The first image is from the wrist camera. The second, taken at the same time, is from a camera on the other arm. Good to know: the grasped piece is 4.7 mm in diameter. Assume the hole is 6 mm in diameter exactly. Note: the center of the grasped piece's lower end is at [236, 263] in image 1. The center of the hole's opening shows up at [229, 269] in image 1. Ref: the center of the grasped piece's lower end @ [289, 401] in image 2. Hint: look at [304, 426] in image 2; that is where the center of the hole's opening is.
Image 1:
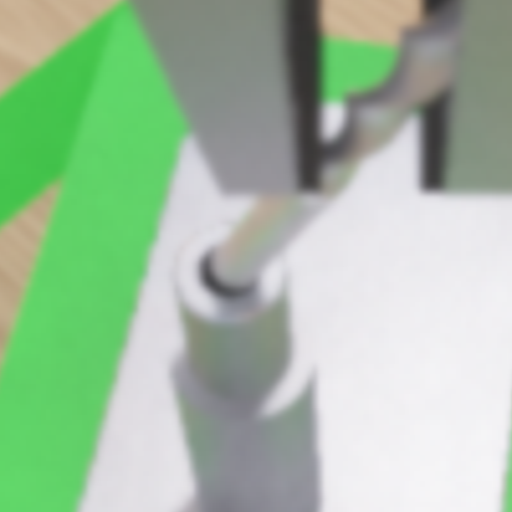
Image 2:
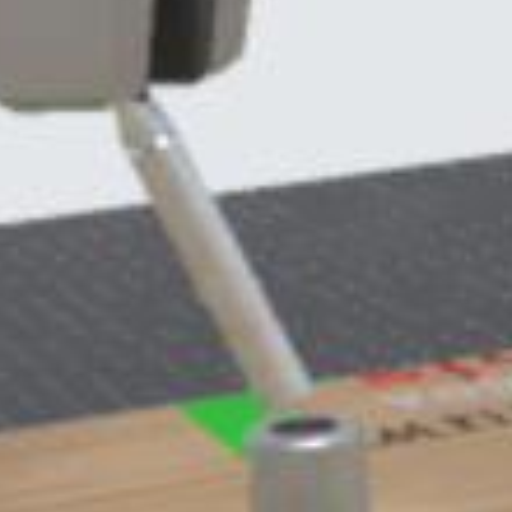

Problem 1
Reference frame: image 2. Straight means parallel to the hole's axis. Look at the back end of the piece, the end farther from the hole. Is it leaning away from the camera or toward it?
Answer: Toward it

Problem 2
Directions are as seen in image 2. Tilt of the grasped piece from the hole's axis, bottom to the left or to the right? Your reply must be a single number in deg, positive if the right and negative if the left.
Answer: 22

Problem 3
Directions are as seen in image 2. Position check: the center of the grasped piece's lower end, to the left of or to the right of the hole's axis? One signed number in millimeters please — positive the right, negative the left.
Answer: -1
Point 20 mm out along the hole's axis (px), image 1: [212, 141]
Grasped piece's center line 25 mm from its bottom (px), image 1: [312, 179]
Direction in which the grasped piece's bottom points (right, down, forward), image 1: [-0.30, 0.34, 0.89]
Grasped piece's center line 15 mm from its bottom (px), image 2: [211, 255]
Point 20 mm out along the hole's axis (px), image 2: [287, 200]
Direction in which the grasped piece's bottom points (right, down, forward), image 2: [0.46, 0.83, 0.33]
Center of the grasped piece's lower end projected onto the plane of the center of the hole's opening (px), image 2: [291, 428]
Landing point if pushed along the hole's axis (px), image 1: [238, 277]

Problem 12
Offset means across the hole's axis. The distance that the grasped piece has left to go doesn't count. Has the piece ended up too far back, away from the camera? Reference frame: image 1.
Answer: No

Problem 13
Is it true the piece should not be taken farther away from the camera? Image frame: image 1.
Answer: No

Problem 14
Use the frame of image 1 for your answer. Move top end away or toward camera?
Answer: away

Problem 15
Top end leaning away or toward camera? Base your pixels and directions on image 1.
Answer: toward
